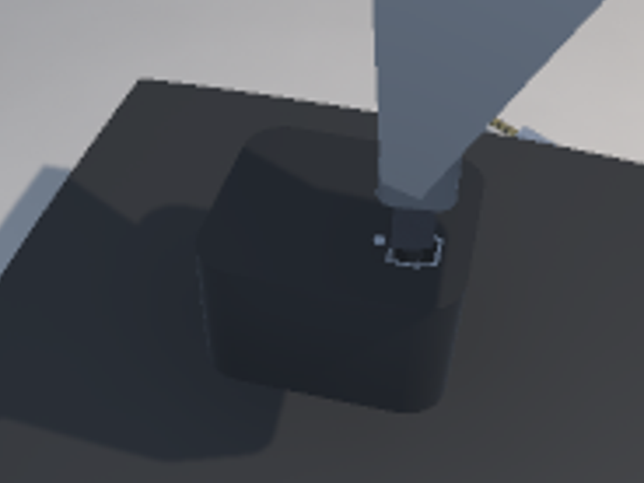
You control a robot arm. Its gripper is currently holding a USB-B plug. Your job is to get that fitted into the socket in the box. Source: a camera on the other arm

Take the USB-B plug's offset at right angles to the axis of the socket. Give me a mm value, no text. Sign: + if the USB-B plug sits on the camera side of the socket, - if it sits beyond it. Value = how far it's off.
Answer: 2.5
